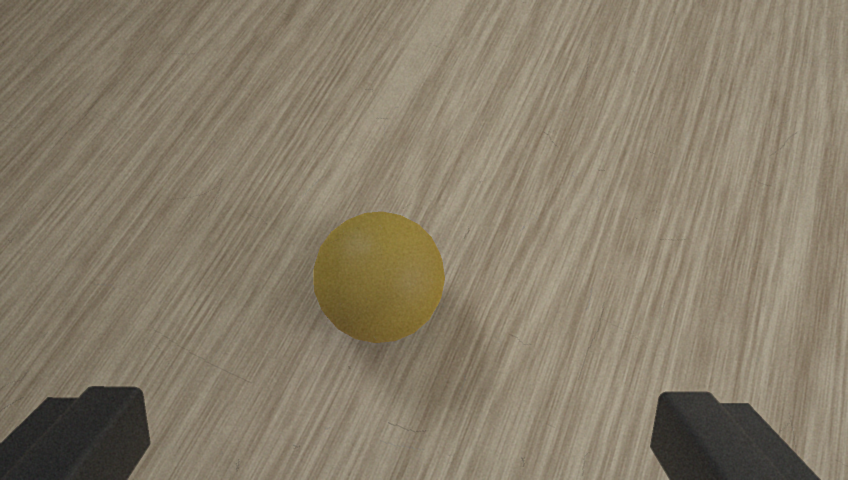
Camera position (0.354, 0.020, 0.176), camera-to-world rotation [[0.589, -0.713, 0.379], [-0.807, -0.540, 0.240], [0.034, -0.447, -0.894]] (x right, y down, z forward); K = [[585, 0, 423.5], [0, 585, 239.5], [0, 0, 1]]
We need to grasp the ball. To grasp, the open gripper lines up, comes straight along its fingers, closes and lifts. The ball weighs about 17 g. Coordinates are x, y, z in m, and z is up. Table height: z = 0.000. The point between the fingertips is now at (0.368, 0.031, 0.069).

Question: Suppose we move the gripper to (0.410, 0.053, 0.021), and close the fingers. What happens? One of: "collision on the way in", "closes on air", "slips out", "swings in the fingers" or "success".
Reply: success

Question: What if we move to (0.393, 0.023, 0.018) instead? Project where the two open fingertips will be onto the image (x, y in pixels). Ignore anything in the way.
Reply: (314, 391) and (647, 394)

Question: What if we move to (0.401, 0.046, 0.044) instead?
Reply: (246, 284) and (616, 289)
